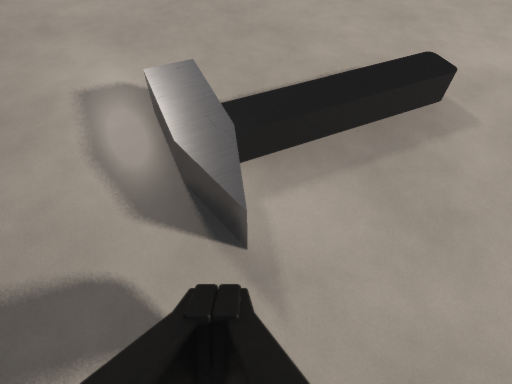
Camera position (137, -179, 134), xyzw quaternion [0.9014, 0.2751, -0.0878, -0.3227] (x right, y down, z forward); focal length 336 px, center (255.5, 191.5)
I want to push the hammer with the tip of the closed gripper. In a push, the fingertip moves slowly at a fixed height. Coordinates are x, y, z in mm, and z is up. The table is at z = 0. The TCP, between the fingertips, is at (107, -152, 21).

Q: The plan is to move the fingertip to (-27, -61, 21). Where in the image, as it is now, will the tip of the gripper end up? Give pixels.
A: (136, 67)

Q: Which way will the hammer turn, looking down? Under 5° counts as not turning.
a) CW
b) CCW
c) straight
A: c
